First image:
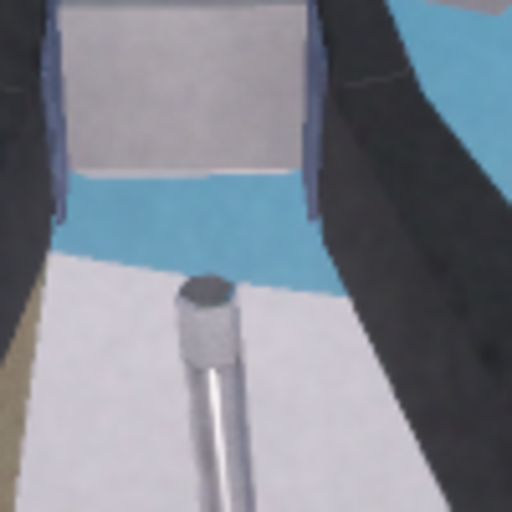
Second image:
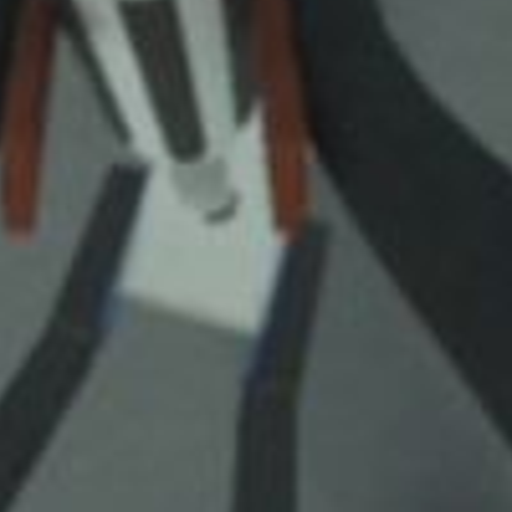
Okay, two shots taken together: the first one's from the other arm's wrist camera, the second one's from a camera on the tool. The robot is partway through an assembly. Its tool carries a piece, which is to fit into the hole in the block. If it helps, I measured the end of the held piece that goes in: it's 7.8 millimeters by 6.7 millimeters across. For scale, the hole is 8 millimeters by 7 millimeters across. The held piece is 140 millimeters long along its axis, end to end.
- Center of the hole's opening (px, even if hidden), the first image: x=190, y=103
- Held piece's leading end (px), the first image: x=205, y=288
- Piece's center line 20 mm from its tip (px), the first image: x=217, y=409
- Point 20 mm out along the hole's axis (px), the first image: x=192, y=247
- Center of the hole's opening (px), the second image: x=215, y=200
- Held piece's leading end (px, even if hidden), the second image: x=205, y=191
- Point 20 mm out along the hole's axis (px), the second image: x=219, y=180
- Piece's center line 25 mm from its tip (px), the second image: x=198, y=162
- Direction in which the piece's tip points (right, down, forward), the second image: [0.07, 0.26, 0.96]
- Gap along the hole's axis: 24 mm
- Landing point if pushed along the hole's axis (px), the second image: x=201, y=215
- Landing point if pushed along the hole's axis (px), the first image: x=203, y=115
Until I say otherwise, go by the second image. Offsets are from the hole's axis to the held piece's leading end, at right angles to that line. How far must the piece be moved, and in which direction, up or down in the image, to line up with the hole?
2 mm up
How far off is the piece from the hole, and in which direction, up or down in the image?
2 mm down
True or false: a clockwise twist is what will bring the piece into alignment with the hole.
True
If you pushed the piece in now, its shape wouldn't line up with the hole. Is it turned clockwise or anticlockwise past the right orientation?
It's turned anticlockwise past it.
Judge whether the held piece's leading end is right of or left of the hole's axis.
Left
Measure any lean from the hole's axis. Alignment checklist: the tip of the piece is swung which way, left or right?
right
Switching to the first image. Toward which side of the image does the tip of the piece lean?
Left
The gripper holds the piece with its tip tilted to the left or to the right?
The tip is tilted to the left.
